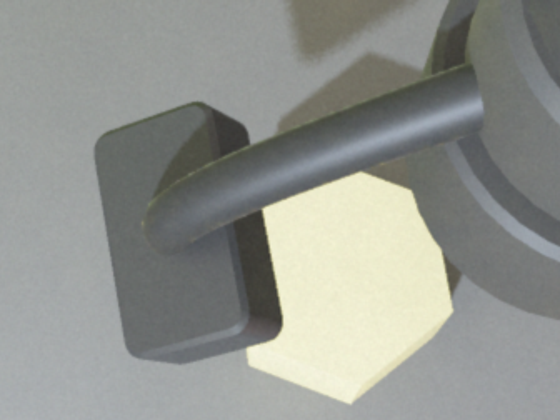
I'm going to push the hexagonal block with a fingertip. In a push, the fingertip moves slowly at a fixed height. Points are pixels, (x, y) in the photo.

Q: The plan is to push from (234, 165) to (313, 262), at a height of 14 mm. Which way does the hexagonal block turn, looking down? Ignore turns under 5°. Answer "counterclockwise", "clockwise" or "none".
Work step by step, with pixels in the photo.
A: In the photo, it goes mostly down.
The center of mass is at (336, 284). Projected to the push's height, it's at (334, 290).
The push's line passes through the center of mass.
Pushing down, through the center of mass, slides it with almost no turn.
Answer: none
